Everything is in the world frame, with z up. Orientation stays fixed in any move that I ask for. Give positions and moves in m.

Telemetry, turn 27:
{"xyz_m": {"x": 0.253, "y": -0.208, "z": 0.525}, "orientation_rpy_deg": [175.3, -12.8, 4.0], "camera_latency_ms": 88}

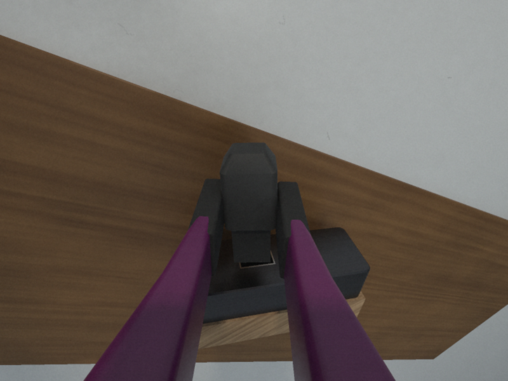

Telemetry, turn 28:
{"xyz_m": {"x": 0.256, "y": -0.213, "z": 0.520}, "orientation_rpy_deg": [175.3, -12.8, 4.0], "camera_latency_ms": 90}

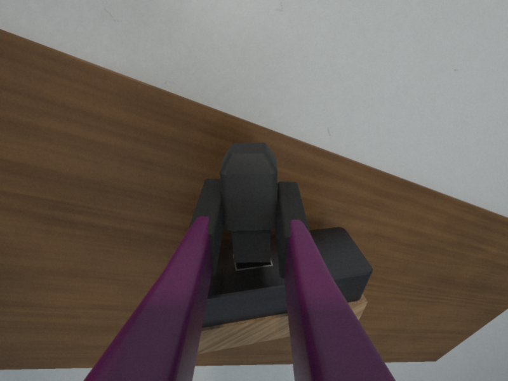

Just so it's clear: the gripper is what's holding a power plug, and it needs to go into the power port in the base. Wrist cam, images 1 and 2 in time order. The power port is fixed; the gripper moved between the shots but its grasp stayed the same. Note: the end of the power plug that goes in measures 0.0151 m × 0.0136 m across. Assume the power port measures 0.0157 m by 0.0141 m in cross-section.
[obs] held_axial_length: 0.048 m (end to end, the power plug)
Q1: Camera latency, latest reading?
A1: 90 ms

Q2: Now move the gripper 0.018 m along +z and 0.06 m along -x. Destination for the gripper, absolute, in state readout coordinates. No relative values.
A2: {"x": 0.196, "y": -0.213, "z": 0.538}

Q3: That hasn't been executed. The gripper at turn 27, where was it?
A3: {"x": 0.253, "y": -0.208, "z": 0.525}
